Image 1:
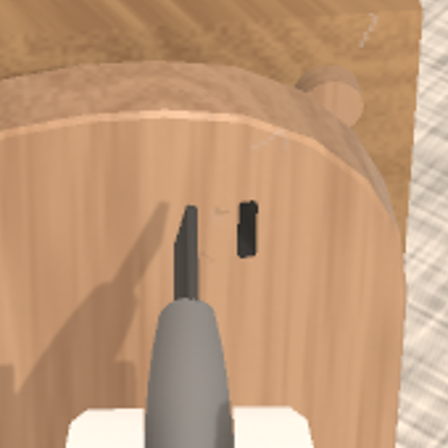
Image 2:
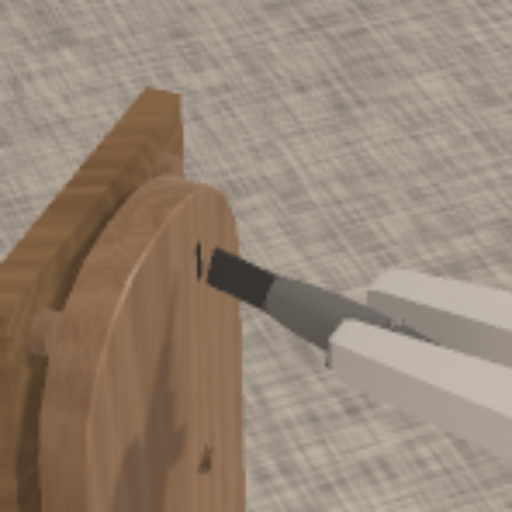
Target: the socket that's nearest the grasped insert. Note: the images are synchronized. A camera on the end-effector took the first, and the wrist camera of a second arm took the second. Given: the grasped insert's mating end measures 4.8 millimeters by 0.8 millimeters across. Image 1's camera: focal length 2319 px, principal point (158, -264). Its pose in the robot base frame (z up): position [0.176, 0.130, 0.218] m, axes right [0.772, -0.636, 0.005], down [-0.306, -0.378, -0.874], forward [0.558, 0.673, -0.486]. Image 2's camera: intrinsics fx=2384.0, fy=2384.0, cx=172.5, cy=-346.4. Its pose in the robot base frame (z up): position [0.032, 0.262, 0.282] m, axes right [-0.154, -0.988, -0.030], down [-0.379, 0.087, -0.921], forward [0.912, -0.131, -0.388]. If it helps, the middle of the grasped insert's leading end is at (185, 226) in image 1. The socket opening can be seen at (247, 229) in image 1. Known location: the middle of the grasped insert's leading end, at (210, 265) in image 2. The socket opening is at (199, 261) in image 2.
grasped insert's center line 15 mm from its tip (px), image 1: (187, 401)
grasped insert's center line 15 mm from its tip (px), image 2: (323, 318)
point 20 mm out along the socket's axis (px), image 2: (354, 301)
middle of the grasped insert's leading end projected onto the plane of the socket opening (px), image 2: (180, 257)
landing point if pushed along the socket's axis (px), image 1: (178, 190)
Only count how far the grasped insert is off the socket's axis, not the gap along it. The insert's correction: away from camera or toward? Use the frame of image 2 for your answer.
Away from the camera.
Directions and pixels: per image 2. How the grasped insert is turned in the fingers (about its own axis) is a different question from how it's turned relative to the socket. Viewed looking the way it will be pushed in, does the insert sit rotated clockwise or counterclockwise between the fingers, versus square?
clockwise
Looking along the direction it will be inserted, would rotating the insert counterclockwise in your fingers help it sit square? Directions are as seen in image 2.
Yes
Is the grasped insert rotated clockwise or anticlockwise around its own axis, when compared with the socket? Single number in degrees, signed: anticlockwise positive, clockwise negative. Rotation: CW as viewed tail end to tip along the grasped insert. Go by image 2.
-11
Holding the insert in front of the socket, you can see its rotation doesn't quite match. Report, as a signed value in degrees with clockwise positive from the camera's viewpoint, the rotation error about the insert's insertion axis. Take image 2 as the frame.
+11 degrees
